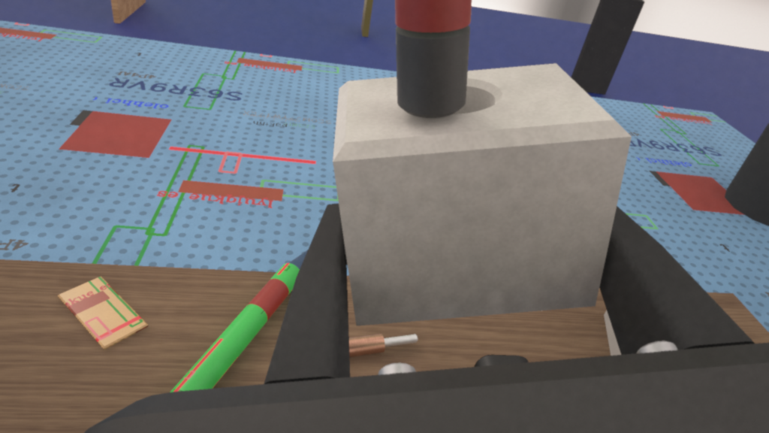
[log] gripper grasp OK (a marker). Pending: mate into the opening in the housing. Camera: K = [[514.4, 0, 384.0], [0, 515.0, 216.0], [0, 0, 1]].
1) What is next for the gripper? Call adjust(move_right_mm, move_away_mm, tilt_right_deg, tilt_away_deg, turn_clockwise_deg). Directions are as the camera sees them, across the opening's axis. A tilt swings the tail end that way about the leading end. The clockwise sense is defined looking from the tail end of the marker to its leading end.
adjust(3.8, 9.5, -2, 1, 0)

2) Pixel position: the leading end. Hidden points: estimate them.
[431, 106]

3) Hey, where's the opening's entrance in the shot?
[451, 94]

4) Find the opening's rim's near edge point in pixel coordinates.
[452, 111]

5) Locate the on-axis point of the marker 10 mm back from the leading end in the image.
[432, 49]

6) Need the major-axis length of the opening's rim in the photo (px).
87 px

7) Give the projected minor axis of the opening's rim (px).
32 px

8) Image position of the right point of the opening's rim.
[495, 93]

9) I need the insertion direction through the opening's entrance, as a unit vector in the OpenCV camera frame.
[0.07, 0.83, 0.56]

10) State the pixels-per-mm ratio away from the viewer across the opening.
1.9

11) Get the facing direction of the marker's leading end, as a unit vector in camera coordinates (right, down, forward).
[0.03, 0.82, 0.58]

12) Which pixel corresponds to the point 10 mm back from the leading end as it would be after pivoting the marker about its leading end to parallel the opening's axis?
[430, 49]

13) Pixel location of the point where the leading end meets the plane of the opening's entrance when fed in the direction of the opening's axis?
[431, 114]

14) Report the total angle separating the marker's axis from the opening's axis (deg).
2°
